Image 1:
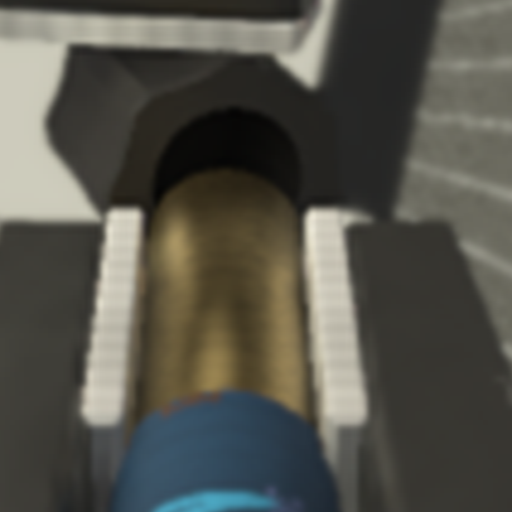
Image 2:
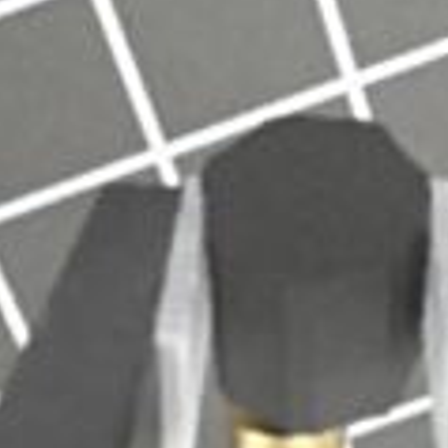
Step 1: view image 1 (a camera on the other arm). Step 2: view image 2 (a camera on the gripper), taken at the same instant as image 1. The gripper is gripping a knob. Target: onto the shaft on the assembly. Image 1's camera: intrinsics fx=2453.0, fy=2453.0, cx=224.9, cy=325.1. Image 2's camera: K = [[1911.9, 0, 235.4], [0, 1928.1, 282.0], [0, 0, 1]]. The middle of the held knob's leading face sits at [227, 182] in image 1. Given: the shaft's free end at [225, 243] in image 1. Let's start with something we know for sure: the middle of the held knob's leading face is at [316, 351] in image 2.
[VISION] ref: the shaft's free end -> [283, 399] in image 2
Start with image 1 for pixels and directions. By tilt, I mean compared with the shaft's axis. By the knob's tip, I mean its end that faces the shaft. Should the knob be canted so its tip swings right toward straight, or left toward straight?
Left

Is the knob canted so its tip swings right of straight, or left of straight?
Right

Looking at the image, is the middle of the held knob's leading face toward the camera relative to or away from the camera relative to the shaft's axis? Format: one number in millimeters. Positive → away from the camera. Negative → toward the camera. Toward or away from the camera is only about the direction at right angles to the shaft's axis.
-2.2
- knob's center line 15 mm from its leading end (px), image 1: [157, 109]
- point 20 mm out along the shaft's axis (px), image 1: [225, 133]
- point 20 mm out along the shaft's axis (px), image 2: [280, 135]
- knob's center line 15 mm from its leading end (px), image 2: [313, 195]
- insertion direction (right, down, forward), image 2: [0.02, 0.84, 0.54]
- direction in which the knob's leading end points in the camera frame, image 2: [0.04, 0.65, 0.76]
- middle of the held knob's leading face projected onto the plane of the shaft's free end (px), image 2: [316, 398]
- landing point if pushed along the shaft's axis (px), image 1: [227, 205]

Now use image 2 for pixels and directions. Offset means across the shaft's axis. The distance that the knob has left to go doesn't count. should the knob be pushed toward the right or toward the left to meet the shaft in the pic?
toward the left
